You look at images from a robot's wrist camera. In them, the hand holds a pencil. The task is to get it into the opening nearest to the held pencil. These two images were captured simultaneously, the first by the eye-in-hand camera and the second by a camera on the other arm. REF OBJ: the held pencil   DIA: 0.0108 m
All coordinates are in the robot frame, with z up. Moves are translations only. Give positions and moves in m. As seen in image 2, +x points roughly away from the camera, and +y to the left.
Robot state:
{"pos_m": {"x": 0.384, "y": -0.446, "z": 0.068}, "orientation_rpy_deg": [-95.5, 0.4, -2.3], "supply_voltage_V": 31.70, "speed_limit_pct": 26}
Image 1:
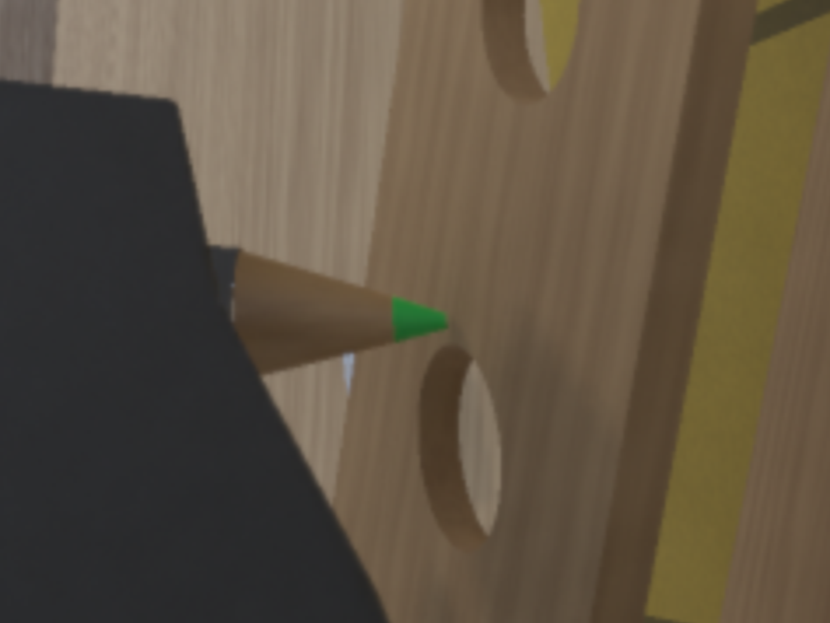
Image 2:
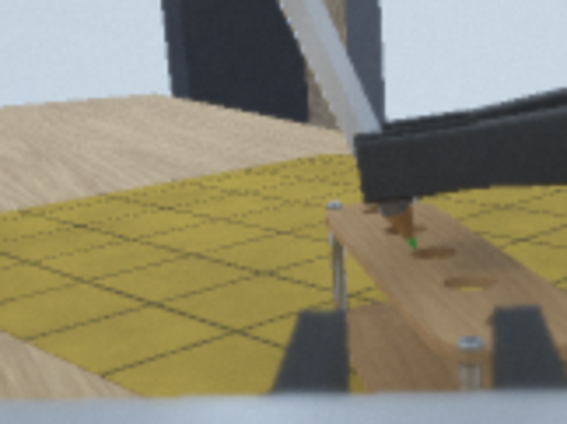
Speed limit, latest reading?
26%
